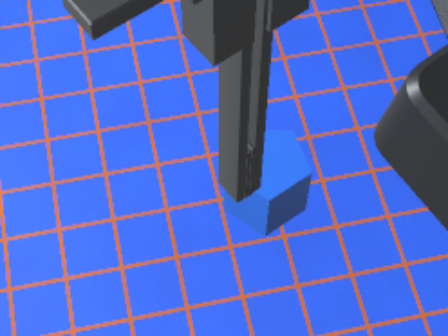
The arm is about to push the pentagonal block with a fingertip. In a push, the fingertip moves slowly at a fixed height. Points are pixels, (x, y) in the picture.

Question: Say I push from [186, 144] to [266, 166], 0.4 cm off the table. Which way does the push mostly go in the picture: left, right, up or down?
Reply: right

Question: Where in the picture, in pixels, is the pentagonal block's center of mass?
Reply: [266, 180]

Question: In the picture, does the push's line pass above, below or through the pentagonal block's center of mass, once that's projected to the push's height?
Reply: Above it

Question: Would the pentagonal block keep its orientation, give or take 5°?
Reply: No.
